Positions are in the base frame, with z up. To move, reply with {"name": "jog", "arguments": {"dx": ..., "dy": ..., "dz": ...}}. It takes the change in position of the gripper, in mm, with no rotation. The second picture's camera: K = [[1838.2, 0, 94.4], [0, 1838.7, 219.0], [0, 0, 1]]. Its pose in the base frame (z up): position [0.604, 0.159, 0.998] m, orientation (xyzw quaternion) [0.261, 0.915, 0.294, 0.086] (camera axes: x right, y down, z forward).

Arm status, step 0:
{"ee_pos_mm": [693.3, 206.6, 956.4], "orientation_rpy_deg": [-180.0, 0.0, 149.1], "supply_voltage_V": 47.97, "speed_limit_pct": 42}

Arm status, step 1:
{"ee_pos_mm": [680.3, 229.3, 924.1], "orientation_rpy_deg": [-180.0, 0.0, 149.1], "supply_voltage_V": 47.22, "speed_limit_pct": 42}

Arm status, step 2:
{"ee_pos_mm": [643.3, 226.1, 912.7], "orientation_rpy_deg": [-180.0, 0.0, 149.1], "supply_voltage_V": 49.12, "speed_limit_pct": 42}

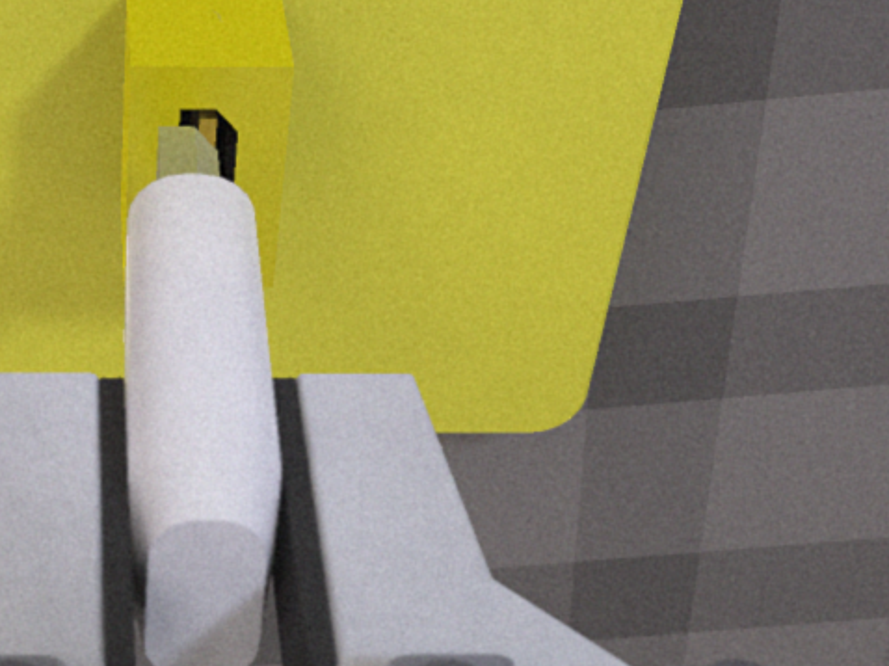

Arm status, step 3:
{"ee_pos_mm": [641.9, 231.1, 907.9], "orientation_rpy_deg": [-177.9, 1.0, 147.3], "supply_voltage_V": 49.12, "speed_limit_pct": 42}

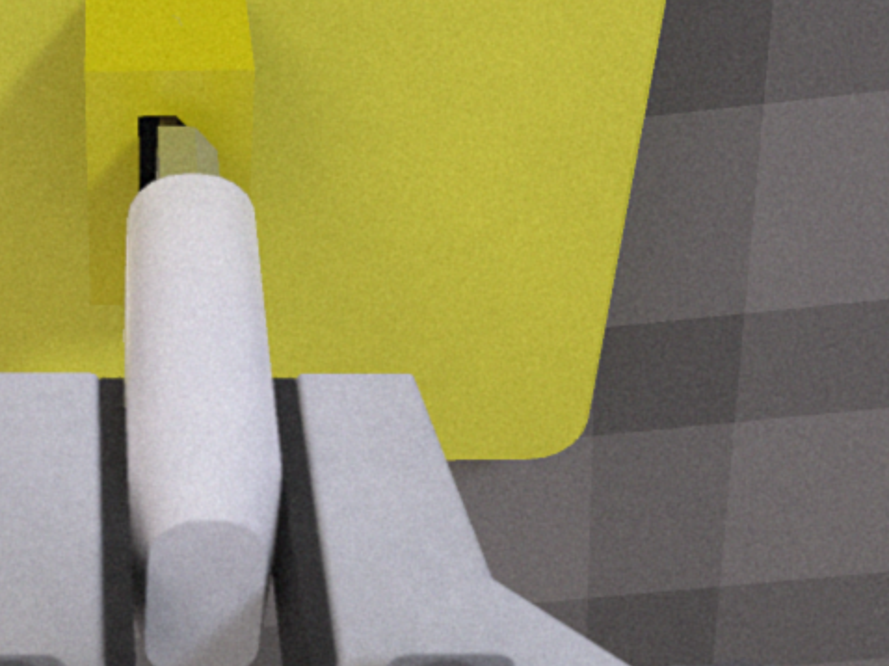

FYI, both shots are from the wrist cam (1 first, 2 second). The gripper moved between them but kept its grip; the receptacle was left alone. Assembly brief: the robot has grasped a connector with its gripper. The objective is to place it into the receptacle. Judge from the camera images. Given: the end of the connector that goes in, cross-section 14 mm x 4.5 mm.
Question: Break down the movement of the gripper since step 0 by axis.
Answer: [-51.4, 24.5, -48.5]
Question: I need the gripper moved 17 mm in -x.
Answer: {"name": "jog", "arguments": {"dx": -17.0, "dy": 0.0, "dz": 0.0}}
